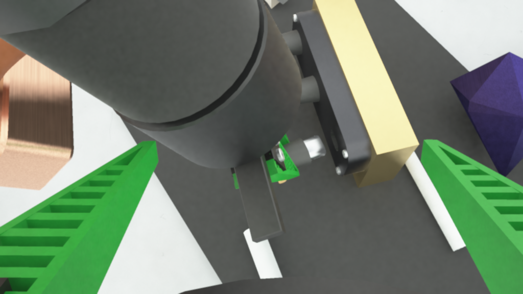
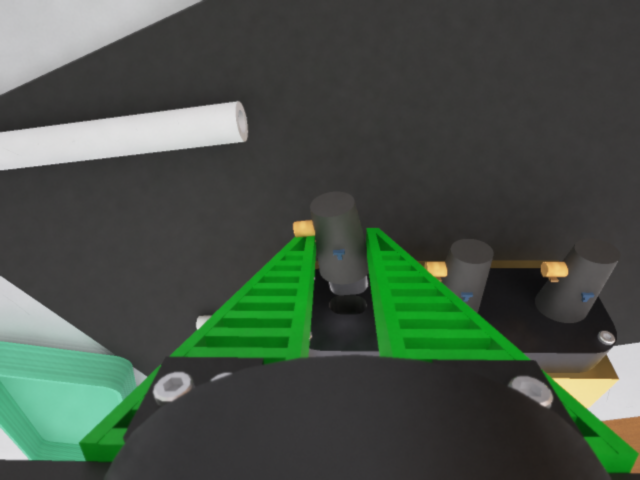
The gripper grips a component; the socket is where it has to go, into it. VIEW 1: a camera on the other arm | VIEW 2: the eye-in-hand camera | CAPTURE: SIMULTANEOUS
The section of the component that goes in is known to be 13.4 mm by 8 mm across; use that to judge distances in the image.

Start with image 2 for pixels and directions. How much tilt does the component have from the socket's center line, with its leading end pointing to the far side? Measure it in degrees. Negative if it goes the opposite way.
2
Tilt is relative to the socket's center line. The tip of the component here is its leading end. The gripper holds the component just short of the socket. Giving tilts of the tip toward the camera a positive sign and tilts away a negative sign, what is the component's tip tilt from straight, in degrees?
-2°
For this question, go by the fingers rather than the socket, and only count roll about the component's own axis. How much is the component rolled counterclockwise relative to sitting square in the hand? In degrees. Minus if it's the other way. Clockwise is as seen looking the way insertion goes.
0
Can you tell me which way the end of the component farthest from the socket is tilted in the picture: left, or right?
Left
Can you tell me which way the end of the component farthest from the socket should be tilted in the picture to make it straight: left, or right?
Right
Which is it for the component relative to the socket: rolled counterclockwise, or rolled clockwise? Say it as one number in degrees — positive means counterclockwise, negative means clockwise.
0
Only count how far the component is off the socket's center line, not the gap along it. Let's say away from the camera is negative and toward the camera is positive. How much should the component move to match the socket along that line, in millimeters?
+2.6 mm
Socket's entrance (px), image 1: (334, 140)
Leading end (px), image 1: (321, 144)
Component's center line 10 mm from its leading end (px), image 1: (306, 150)
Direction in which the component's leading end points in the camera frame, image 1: [0.92, -0.34, 0.18]
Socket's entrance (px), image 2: (348, 304)
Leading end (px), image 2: (349, 286)
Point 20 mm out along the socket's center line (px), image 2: (349, 269)
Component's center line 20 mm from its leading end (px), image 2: (341, 249)
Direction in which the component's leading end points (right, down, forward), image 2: [0.18, 0.68, 0.71]
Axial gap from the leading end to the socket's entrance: 0.0078 m
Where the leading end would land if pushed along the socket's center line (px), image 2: (348, 299)
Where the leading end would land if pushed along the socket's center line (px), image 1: (333, 141)
